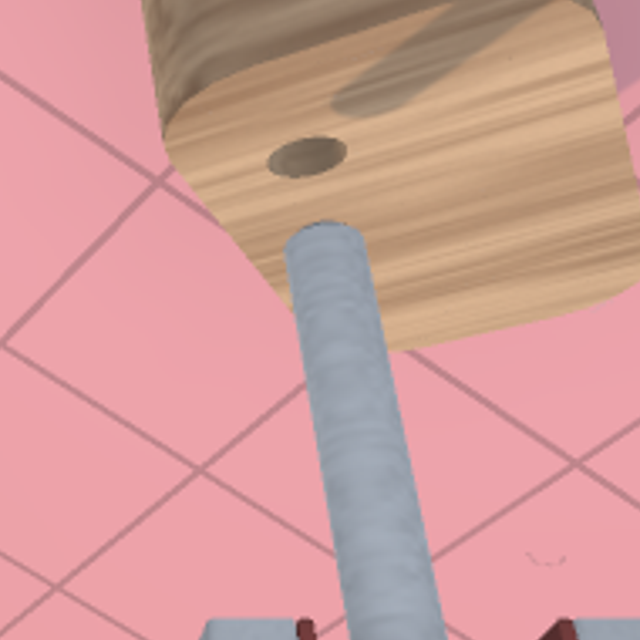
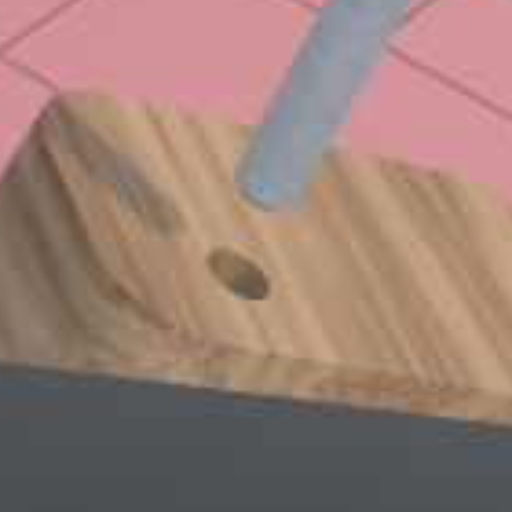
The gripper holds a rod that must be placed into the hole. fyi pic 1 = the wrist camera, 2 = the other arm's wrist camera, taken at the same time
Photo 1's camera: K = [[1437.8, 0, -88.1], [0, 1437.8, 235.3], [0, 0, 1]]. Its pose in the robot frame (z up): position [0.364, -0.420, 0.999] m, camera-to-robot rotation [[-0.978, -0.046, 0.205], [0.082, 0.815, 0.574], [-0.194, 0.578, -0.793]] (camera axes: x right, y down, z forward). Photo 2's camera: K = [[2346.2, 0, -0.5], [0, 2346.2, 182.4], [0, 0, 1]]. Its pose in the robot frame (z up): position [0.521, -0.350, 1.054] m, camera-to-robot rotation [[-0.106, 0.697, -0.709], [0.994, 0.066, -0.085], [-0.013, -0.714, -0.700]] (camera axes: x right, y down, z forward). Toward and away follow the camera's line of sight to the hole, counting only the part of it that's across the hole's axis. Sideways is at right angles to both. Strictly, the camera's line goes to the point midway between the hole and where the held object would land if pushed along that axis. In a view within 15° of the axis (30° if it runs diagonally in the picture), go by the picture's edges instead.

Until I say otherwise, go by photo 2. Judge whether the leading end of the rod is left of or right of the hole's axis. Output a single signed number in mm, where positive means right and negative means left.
-2.9
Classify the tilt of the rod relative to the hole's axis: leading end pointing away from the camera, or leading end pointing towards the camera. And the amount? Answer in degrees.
5° away
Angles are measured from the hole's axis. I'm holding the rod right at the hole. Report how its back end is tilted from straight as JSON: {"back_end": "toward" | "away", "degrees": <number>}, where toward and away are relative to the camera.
{"back_end": "toward", "degrees": 5}
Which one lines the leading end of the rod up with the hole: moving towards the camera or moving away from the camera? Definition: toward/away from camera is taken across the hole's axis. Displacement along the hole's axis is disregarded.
away
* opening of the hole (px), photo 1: [307, 157]
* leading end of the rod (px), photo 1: [321, 236]
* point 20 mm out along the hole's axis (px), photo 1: [348, 352]
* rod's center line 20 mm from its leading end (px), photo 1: [360, 439]
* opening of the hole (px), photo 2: [238, 274]
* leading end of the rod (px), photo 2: [260, 194]
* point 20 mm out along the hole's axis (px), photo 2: [343, 129]
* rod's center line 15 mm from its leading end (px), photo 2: [325, 77]
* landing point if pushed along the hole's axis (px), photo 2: [208, 265]
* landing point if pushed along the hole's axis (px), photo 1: [301, 139]
